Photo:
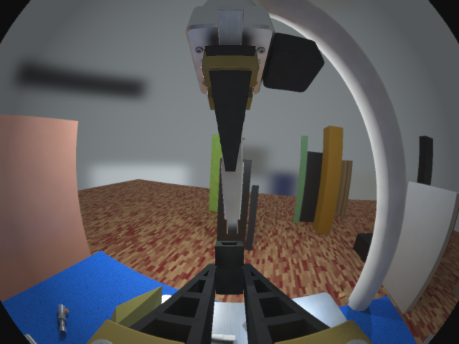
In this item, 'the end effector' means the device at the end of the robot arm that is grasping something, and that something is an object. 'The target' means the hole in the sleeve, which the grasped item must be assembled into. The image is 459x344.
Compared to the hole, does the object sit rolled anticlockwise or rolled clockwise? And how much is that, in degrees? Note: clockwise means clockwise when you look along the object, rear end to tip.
Unclear from this view: probably between 10 deg clockwise and 30 deg anticlockwise. A closer look or another angle would help.
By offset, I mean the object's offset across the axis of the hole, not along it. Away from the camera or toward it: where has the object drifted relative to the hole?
Away from it
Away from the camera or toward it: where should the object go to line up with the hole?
Toward it
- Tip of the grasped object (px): [232, 233]
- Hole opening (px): [229, 243]
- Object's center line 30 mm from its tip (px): [232, 175]
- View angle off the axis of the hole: 74 deg
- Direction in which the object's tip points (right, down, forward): [0.00, 0.99, -0.15]
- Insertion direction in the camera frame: [0.00, 0.99, -0.15]
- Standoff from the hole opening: 0.4 mm
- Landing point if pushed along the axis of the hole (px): [232, 234]
